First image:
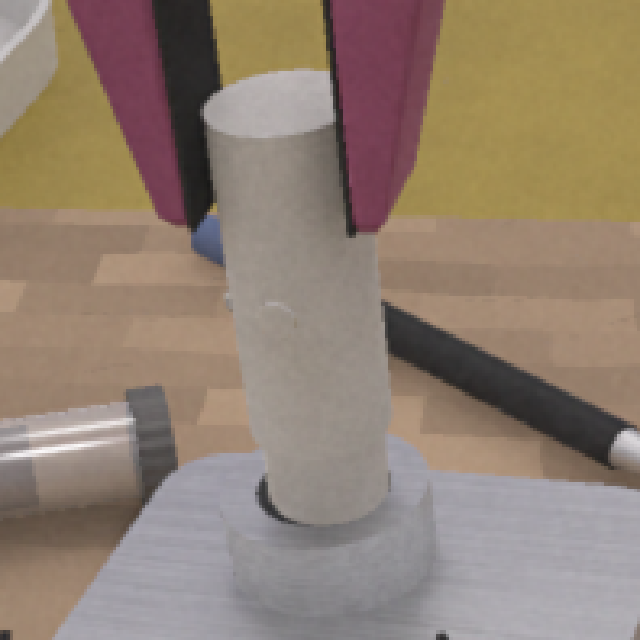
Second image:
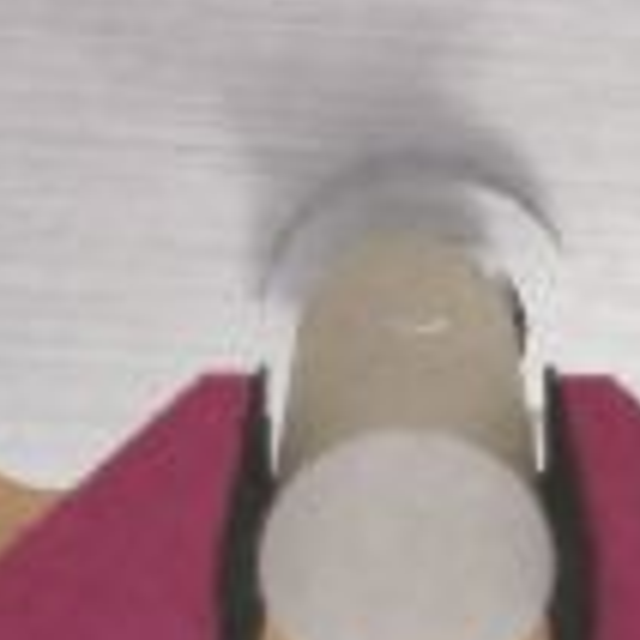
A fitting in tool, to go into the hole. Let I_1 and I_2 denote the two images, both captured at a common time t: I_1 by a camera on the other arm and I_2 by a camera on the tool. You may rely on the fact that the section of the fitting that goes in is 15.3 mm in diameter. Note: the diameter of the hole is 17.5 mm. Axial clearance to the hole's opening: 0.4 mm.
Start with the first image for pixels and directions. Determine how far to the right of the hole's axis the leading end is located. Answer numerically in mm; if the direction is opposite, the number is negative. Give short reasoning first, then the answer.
Leading end at (329, 491), hole at (323, 485)
Gap along the axis ≈ 0.4 mm
Pushed straight in, it lands at (330, 493)
Its miss has a component of 5.3 px to the right
Scale that way ≈ 7.88 px/mm
Offset = 5.3 / 7.88 = 0.7 mm
Final answer: 0.7
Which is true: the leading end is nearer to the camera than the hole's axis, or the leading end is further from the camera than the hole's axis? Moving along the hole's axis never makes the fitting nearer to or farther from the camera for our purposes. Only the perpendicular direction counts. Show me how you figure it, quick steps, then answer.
The first image: leading end at (329, 491), hole at (323, 485)
The second image: leading end at (406, 317), hole at (422, 335)
Let g be the gap along the axis, d the offset away from the first image's camera, and s the offset to the right in the first image
s ≈ 0.7 mm
In the first image it looks -0.8 mm out along the axis: 0.83 g + 0.56 d = -0.8
In the second image it looks -1.7 mm out along the axis: 0.3 g + 0.93 d + 0.21 s = -1.7
Solving: g = 0.5 mm, d = -2.1 mm
Final answer: nearer
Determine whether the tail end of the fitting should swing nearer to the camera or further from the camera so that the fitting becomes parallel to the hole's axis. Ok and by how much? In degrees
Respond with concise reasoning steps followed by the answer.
If it were straight, the fitting would be seen about 55° from end-on
It's seen about 55° from end-on
Its tail end leans 55 - 55 = 0°
Final answer: 0°
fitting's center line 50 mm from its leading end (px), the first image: (284, 128)
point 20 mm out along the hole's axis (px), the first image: (301, 352)
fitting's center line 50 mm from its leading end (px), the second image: (406, 548)
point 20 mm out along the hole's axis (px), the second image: (434, 413)
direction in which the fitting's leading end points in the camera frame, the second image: [0.02, -0.25, 0.97]
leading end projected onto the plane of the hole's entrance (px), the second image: (406, 315)
